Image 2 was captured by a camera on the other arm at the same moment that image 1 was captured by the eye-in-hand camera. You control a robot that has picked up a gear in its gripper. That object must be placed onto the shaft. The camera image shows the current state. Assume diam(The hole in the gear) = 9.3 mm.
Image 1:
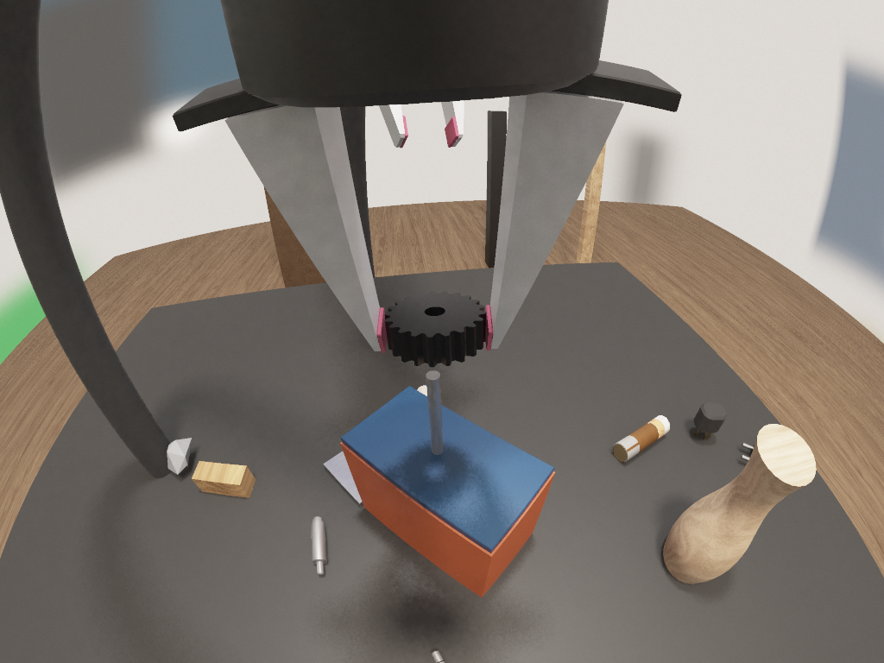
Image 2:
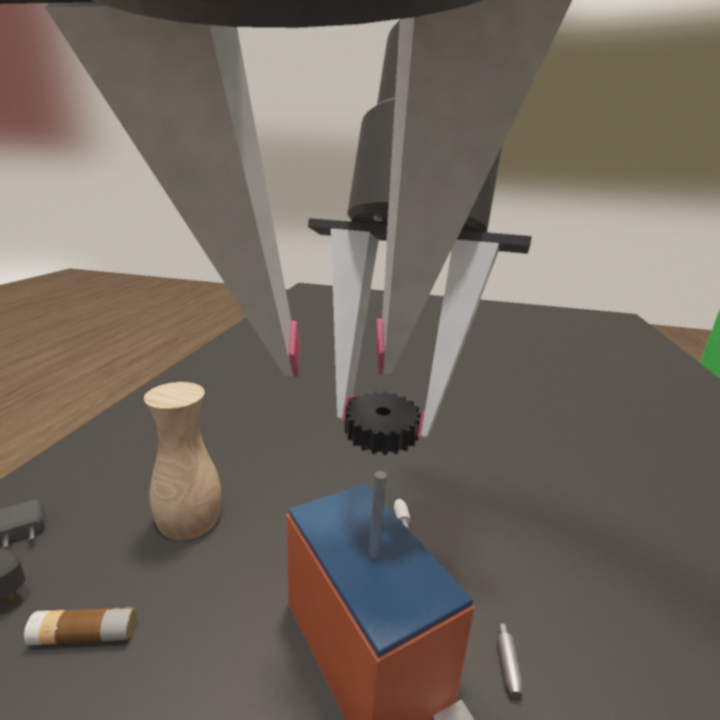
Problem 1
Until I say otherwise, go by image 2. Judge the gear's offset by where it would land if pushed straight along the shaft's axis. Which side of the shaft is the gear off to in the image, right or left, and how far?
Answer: Left, 1 mm
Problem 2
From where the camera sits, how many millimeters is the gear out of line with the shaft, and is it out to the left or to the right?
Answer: 1 mm, to the left
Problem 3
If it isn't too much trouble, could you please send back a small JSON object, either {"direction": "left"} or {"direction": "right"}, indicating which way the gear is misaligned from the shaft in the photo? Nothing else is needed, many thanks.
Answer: {"direction": "left"}
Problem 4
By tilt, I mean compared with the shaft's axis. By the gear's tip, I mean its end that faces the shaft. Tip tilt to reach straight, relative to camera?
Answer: 5.0° toward the camera.
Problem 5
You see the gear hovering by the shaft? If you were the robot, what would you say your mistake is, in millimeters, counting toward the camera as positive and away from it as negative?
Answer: -6 mm
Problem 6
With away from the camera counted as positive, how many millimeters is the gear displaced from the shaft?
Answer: 6 mm
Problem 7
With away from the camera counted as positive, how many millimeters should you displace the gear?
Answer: -6 mm
